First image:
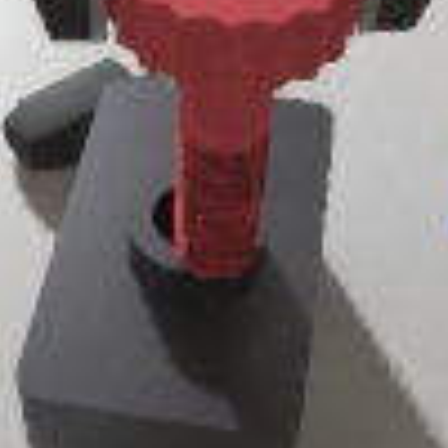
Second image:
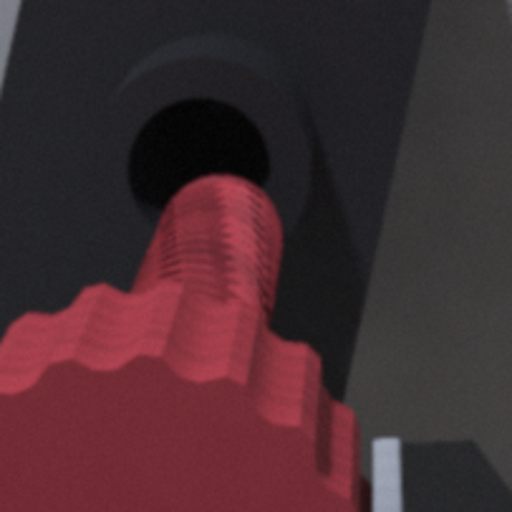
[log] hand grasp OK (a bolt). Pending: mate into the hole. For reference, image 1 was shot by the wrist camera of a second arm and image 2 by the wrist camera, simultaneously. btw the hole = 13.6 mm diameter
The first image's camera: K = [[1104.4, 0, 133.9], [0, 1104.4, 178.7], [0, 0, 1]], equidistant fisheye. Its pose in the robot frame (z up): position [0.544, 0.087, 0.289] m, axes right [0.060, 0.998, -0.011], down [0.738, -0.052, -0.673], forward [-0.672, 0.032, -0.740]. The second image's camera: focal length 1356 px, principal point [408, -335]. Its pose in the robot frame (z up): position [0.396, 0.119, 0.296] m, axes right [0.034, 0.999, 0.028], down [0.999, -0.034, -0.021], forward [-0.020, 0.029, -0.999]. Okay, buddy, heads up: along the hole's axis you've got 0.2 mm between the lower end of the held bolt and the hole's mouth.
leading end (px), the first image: [216, 247]
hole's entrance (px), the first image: [198, 215]
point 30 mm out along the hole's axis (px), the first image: [205, 61]
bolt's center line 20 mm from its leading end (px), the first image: [222, 150]
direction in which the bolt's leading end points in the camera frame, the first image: [0.01, 0.67, 0.74]
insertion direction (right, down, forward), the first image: [0.01, 0.67, 0.74]
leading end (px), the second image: [220, 236]
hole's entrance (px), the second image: [199, 169]
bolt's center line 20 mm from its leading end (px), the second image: [193, 336]
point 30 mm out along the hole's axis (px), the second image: [147, 314]
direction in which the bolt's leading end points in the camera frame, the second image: [-0.03, 0.02, 1.00]
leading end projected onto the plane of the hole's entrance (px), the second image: [221, 235]
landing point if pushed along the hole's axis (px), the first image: [215, 248]
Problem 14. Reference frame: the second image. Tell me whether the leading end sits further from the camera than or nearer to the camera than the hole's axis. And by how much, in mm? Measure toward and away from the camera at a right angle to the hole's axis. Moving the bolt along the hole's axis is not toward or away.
5.3 mm further
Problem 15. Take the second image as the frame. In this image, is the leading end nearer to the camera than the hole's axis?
no
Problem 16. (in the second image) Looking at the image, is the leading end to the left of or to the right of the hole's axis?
right
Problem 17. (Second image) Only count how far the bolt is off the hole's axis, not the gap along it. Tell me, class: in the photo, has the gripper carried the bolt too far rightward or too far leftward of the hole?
It has carried it too far rightward.
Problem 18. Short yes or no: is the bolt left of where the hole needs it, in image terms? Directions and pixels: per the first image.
No
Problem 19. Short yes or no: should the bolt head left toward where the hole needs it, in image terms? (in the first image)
Yes
